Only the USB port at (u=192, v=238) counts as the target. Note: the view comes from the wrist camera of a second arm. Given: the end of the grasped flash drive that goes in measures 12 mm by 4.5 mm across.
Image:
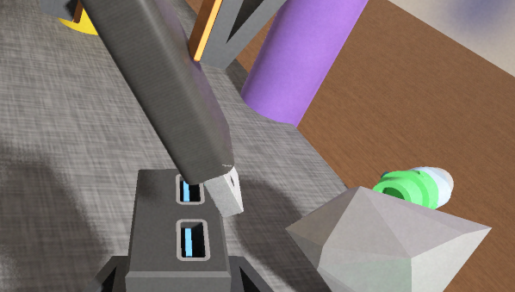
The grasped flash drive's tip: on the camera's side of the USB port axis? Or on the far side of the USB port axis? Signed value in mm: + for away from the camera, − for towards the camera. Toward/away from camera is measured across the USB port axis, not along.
-0.8
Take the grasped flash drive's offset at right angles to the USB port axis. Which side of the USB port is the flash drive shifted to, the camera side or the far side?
The camera side, 0.8 mm.
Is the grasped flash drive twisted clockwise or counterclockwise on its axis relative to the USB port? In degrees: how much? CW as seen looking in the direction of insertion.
2° clockwise
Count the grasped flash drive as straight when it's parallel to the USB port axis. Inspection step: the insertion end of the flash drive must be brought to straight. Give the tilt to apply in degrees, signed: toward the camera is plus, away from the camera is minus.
10°
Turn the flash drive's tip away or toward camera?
toward
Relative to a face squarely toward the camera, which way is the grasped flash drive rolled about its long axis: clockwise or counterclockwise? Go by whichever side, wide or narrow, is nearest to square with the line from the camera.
Clockwise
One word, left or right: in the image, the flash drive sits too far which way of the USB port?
right
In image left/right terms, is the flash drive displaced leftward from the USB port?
No
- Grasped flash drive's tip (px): [230, 195]
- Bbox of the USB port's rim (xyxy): [180, 221, 205, 257]
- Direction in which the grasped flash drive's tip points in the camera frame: [0.44, 0.71, 0.55]
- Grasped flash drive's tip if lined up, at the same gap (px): [193, 191]
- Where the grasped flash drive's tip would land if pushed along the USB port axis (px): [227, 243]
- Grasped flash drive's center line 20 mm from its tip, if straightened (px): [236, 106]
